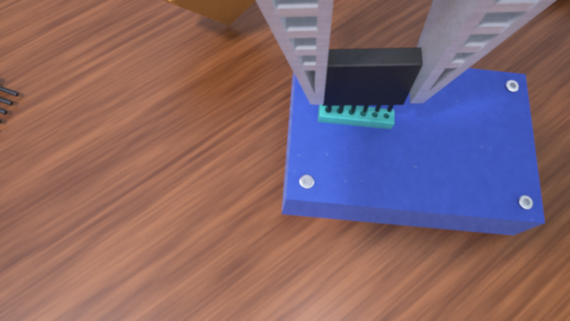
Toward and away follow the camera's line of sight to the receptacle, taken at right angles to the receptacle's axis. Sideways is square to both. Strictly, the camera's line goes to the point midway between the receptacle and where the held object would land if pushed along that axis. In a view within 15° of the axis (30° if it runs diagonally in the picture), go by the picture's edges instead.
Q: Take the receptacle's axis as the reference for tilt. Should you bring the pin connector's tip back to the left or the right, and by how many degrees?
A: The left, 5°

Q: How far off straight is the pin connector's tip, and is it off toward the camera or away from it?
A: 7°, away from the camera

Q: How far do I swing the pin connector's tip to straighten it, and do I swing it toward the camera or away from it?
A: 7°, toward the camera

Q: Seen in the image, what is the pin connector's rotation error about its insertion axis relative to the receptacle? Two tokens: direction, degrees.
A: anticlockwise 4
